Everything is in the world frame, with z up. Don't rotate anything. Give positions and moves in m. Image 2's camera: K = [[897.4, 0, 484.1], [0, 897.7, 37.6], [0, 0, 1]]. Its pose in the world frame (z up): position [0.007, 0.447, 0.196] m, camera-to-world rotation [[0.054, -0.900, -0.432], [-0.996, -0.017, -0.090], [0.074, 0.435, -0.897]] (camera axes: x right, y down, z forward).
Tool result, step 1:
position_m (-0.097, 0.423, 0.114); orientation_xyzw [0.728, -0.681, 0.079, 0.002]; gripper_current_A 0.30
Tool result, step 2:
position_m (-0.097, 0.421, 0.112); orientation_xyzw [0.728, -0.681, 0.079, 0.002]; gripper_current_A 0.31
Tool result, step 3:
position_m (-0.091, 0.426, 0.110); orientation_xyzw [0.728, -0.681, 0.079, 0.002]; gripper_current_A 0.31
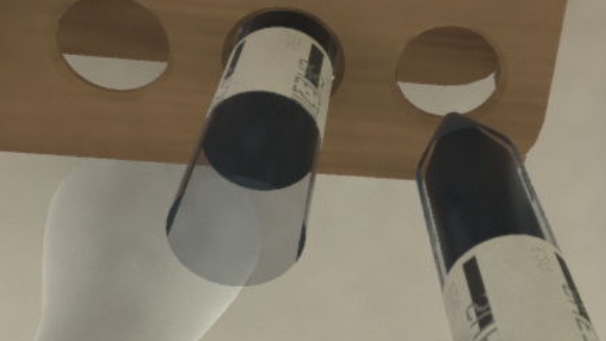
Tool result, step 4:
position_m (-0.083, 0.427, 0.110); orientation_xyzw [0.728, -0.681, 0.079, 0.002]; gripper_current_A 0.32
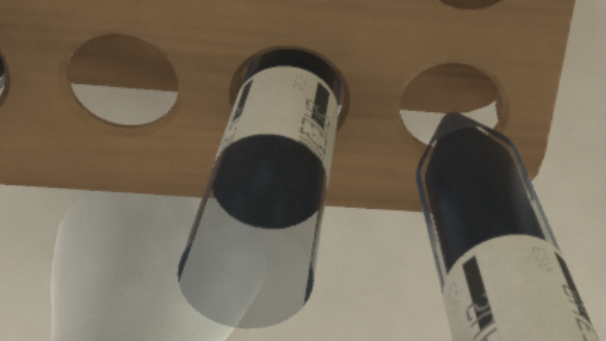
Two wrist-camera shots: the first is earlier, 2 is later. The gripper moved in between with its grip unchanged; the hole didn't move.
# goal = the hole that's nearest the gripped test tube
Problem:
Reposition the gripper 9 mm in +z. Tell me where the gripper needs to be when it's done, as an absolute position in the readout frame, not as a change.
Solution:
(-0.083, 0.427, 0.119)
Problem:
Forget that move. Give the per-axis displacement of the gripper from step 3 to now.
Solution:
(0.008, 0.001, 0.000)
